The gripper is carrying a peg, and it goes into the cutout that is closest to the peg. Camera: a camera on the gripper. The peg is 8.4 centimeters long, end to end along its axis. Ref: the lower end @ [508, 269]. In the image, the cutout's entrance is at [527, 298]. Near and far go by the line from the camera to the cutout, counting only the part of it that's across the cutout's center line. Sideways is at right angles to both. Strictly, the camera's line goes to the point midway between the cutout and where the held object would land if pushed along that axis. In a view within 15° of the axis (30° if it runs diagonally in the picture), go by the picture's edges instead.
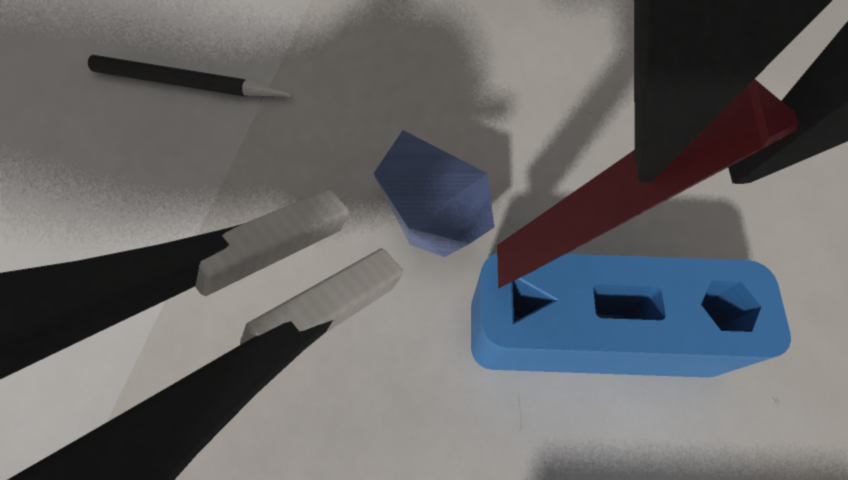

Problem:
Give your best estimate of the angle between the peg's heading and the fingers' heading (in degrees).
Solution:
21°
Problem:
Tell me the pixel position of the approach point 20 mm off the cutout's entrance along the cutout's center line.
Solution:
[541, 276]
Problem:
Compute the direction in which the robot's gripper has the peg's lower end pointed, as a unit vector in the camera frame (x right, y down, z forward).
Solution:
[-0.35, 0.34, 0.87]
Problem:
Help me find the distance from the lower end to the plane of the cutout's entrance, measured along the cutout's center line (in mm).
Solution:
9.2 mm
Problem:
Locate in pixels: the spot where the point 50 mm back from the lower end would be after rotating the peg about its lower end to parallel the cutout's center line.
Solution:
[544, 184]
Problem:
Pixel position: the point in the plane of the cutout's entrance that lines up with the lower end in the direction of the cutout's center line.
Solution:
[503, 279]
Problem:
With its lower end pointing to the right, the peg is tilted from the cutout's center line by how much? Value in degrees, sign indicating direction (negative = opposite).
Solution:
-19
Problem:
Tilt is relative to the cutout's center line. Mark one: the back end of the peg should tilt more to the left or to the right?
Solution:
left
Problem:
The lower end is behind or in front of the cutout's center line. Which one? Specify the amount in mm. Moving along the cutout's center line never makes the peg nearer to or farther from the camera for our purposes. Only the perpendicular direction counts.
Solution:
Behind, 1.9 mm
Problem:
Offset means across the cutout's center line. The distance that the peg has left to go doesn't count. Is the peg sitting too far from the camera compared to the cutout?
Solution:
Yes
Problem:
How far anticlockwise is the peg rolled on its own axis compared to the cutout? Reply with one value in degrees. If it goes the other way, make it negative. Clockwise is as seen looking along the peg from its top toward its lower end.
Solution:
+1
